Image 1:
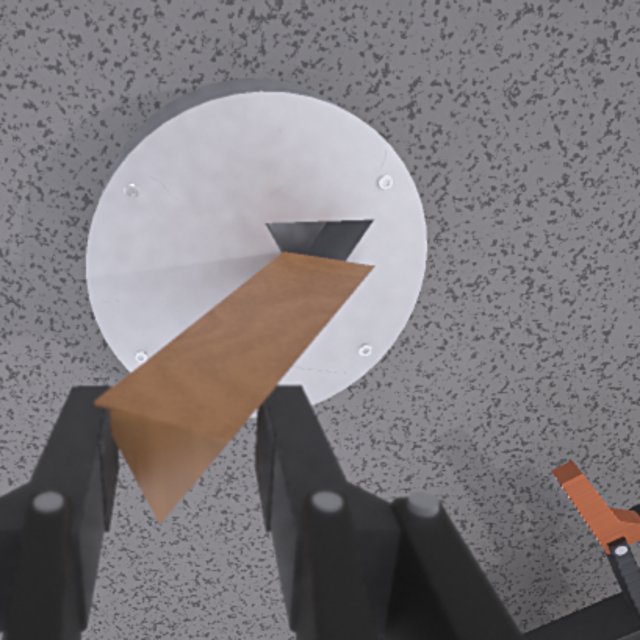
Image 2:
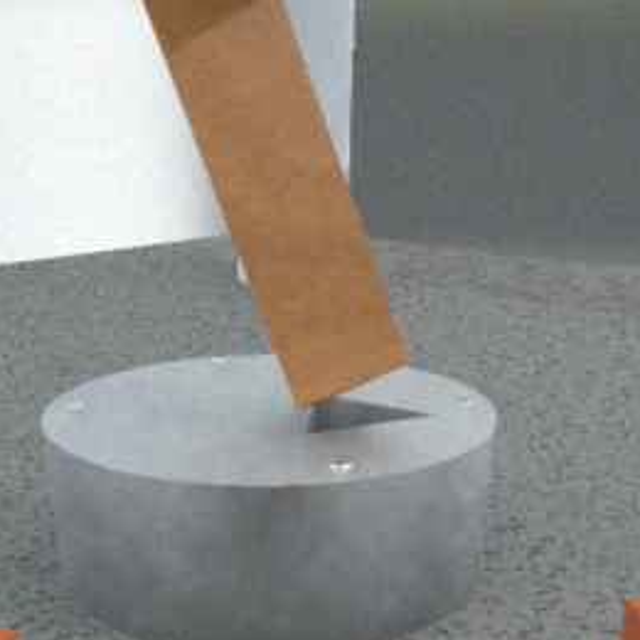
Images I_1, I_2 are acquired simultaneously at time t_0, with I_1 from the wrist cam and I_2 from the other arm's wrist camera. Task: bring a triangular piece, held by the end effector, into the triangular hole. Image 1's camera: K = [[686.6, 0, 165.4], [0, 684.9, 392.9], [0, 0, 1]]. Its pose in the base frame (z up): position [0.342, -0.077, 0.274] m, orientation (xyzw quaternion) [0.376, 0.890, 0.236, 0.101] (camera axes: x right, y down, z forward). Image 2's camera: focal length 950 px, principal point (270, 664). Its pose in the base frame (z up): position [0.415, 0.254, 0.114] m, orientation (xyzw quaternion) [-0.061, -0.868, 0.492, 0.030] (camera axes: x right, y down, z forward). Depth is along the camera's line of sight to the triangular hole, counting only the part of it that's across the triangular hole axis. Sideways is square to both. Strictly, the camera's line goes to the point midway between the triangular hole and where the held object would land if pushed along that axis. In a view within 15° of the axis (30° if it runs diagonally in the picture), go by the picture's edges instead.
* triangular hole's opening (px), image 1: (317, 251)
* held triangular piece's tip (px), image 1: (325, 284)
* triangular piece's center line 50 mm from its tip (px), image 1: (274, 337)
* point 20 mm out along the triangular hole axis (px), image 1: (329, 271)
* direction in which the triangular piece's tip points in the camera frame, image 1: [0.47, -0.43, 0.77]
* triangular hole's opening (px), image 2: (352, 413)
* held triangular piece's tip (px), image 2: (340, 392)
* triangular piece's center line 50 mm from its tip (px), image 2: (266, 190)
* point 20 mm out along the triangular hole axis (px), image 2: (355, 334)
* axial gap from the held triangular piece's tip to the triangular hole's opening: 0.0077 m
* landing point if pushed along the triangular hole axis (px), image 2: (339, 423)
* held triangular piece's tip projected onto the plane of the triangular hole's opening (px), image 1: (320, 276)
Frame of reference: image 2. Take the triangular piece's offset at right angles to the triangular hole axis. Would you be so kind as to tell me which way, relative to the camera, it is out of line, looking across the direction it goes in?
Toward the camera
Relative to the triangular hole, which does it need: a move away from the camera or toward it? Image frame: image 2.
away
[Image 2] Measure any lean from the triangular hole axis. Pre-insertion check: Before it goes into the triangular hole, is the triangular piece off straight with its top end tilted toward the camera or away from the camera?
Its top end is tilted 17° away from the camera.
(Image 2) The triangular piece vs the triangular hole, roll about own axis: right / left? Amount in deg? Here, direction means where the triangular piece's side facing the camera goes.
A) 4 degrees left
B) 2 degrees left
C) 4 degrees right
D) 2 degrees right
B
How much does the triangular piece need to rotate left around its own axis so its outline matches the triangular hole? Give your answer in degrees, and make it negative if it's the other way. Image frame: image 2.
-2
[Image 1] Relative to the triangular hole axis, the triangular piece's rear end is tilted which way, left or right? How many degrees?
left, 23 degrees
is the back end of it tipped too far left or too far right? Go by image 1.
left
